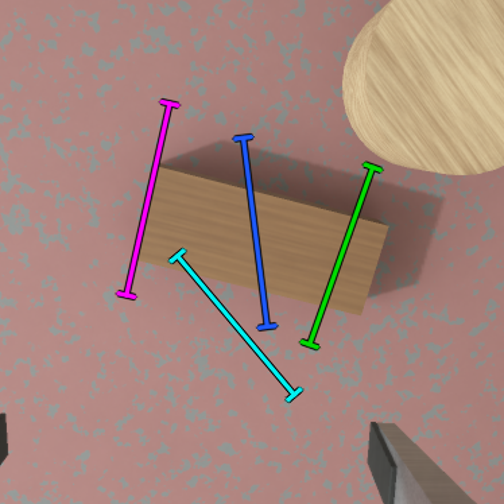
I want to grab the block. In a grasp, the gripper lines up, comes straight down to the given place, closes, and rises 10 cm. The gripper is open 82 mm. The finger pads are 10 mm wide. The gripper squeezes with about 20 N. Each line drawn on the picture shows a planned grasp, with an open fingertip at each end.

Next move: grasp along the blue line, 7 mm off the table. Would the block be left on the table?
No.
